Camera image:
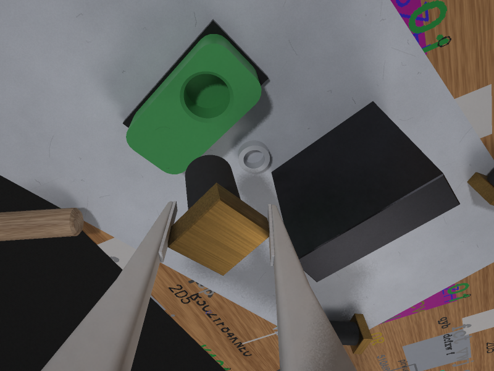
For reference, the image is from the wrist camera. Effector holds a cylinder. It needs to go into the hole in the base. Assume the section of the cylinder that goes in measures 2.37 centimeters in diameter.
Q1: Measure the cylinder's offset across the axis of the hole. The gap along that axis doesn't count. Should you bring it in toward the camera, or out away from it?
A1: In toward the camera
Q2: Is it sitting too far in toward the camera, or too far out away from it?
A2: Too far out away from it
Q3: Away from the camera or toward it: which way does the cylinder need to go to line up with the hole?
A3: toward
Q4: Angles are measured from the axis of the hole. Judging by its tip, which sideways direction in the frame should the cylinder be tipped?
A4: Right
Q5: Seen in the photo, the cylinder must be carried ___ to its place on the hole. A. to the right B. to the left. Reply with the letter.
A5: B
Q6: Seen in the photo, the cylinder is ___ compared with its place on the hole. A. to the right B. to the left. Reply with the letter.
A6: A
